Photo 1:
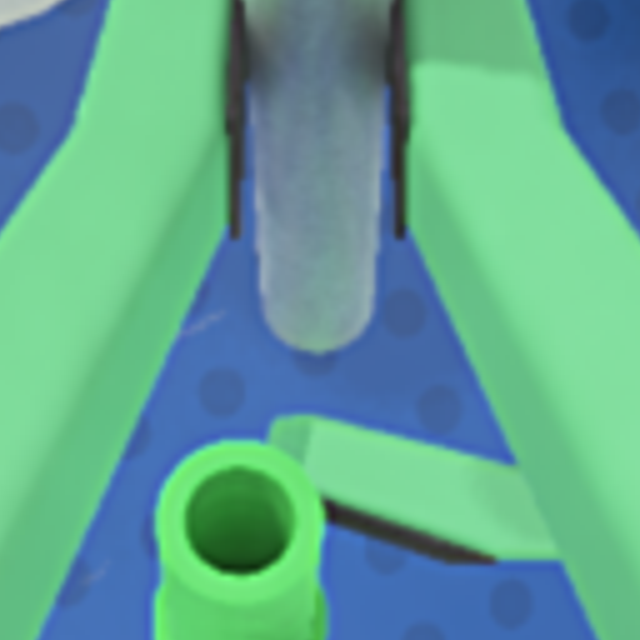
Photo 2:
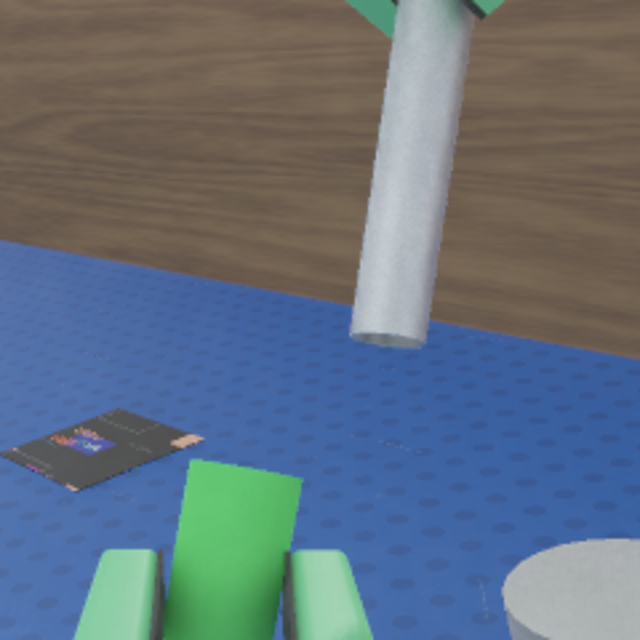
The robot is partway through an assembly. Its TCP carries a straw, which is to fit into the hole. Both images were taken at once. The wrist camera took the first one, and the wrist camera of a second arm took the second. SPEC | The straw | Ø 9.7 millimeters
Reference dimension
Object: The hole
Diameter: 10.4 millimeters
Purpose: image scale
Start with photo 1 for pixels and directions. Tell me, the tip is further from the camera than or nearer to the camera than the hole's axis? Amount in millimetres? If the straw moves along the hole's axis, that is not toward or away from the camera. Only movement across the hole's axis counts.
14 mm further
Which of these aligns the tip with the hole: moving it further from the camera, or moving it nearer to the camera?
nearer
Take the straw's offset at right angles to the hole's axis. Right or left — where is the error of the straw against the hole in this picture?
Right
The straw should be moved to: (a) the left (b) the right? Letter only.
a
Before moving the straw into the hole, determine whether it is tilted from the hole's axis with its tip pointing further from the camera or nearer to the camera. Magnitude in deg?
2 deg further
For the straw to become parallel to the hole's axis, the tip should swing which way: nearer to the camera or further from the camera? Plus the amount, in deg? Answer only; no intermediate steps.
2 deg nearer
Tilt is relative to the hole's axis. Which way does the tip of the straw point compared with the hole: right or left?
Right
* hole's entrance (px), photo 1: (239, 520)
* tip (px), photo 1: (317, 298)
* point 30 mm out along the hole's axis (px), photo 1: (238, 402)
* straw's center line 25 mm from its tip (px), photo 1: (317, 177)
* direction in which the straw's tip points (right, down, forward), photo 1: [0.04, 0.47, 0.88]
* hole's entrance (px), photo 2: (246, 469)
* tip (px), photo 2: (387, 340)
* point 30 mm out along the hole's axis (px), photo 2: (287, 243)
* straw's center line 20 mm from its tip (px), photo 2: (410, 183)
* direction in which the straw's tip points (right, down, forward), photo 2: [-0.14, 0.99, 0.05]
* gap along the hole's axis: 19 mm
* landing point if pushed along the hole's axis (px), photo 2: (359, 488)
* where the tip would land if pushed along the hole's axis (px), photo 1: (311, 380)
